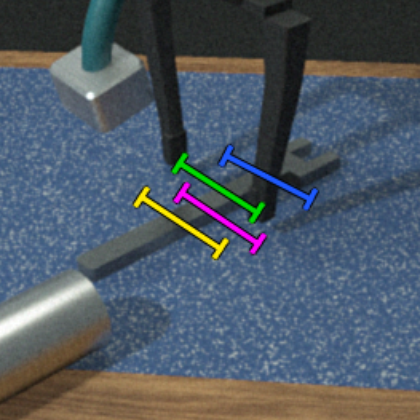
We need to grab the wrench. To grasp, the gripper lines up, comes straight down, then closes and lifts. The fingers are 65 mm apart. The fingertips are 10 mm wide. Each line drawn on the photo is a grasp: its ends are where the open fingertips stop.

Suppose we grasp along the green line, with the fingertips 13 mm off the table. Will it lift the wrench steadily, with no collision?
No
